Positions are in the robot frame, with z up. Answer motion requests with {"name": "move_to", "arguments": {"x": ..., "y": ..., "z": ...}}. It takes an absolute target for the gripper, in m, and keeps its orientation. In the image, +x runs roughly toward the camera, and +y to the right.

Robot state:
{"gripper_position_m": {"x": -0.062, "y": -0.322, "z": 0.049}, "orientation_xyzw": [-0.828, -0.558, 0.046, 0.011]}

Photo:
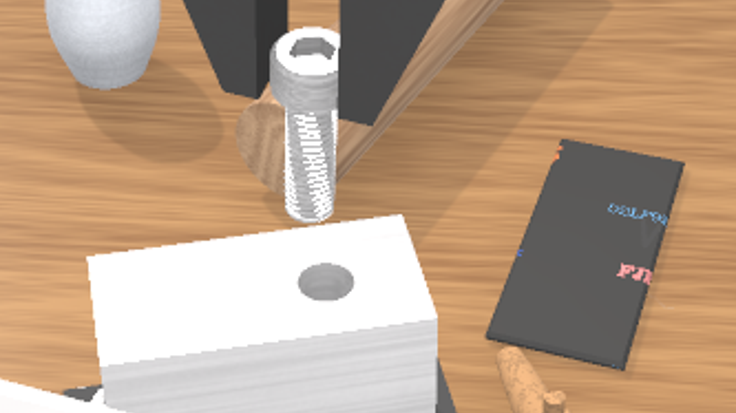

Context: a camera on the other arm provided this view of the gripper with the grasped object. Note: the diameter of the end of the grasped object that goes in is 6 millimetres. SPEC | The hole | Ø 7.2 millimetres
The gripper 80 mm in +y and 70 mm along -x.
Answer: {"name": "move_to", "arguments": {"x": -0.132, "y": -0.242, "z": 0.049}}
